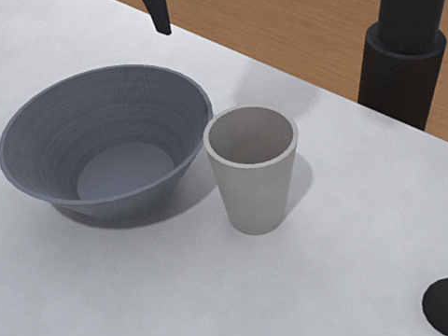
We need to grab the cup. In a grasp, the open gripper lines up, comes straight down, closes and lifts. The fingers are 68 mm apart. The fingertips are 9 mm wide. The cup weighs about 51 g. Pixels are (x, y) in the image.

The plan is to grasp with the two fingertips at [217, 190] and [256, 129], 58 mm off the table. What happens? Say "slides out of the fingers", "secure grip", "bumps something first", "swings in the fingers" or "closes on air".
secure grip
